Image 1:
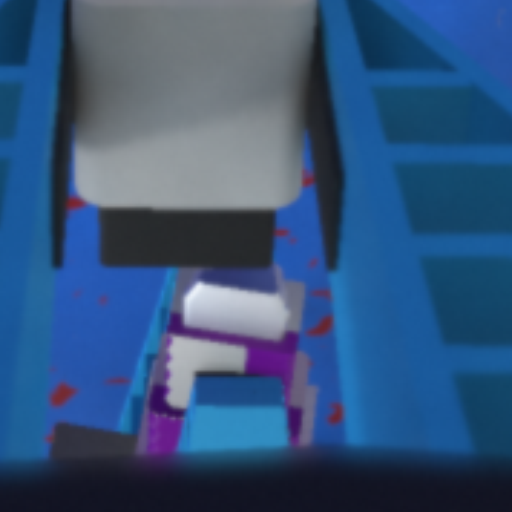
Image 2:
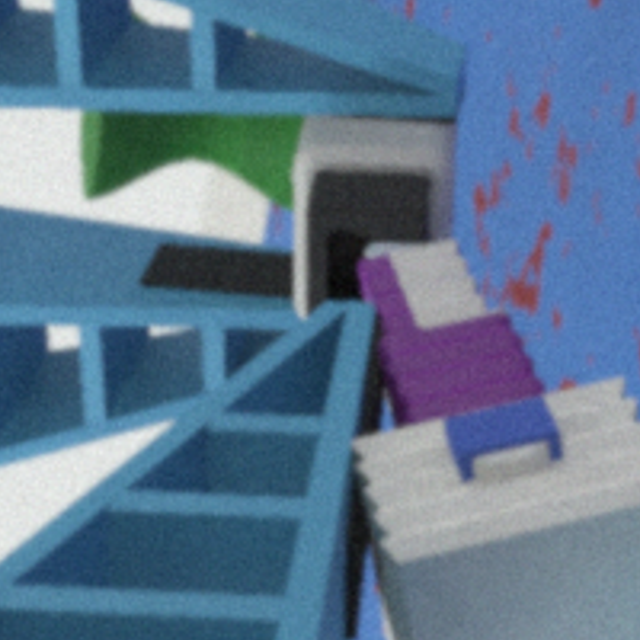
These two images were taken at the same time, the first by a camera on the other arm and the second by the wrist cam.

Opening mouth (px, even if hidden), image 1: [185, 230]
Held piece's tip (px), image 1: [240, 270]
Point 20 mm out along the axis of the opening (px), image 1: [179, 424]
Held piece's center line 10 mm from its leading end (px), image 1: [233, 340]
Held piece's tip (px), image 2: [402, 278]
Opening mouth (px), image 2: [365, 287]
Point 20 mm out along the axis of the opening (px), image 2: [343, 441]
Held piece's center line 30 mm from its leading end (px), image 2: [512, 542]
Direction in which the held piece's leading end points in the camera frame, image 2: [-0.21, -0.51, 0.84]
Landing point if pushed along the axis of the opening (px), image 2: [407, 234]
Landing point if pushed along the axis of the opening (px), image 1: [244, 203]

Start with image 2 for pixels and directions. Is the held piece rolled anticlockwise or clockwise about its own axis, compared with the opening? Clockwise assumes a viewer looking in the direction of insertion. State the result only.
Anticlockwise

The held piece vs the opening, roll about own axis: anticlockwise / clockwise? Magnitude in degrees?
Anticlockwise, 9.6°

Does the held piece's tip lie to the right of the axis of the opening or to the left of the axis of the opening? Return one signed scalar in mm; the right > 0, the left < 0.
2.4

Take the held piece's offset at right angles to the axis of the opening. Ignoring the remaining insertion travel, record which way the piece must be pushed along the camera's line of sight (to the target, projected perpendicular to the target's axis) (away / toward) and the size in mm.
Away, 4.5 mm

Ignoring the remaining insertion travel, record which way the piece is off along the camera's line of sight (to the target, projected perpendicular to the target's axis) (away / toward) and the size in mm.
Toward, 4.5 mm
